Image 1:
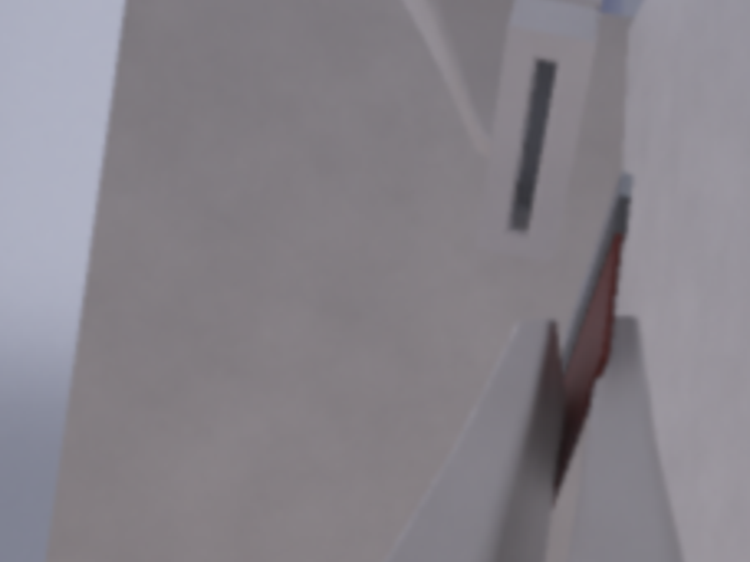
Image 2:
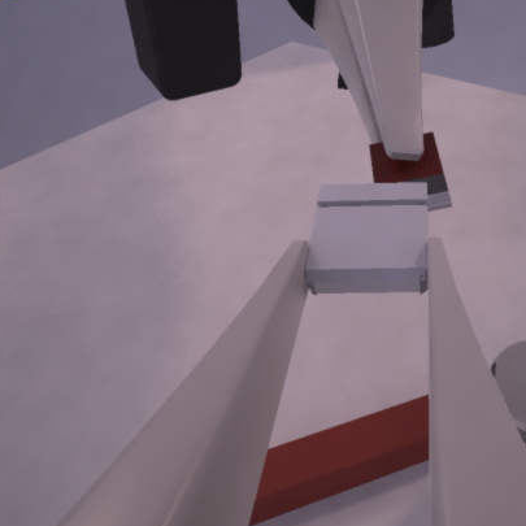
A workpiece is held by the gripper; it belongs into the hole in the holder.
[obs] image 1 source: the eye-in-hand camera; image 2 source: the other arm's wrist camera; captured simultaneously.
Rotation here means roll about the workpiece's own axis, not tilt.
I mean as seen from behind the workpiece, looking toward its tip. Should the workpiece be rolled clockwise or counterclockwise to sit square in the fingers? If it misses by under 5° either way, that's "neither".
Counterclockwise

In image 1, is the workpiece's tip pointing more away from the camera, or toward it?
Away
